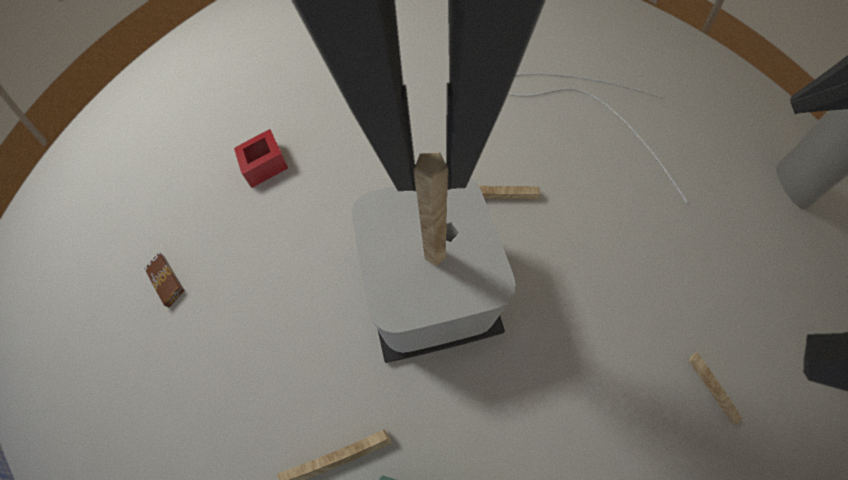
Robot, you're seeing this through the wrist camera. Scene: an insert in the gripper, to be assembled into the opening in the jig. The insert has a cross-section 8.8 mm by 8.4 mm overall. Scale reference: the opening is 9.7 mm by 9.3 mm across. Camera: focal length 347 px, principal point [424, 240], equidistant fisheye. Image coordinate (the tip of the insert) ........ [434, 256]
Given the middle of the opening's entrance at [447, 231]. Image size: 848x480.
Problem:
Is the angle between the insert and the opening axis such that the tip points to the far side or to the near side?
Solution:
far side

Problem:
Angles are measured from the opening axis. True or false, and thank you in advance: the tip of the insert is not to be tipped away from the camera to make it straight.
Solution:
True

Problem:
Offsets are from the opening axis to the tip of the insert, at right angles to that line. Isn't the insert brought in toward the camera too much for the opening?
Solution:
Yes

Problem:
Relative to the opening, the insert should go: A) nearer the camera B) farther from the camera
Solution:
B

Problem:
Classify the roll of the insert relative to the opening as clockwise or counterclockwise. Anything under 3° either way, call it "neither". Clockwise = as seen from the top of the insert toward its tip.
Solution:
clockwise

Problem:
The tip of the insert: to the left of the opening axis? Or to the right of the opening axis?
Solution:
left

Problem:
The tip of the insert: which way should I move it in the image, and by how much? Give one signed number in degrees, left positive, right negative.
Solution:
1.7°

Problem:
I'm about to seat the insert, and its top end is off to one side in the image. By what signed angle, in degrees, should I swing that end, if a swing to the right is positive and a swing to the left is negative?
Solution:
1.7°
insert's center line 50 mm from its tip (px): [432, 193]
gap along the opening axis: 0.4 mm
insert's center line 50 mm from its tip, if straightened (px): [437, 185]
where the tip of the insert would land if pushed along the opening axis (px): [434, 256]
